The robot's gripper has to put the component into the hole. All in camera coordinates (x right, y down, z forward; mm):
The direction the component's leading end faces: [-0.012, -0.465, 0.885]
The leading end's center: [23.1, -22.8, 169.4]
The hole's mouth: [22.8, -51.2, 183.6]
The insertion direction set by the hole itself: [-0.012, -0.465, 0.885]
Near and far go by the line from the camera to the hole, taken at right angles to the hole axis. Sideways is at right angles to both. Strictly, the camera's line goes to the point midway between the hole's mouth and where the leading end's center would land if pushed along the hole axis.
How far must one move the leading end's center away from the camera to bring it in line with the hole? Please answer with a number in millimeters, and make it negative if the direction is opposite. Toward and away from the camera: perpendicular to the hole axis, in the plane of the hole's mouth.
-16.6
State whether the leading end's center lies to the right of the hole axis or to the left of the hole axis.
left
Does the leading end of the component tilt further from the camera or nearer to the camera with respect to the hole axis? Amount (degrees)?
0 degrees
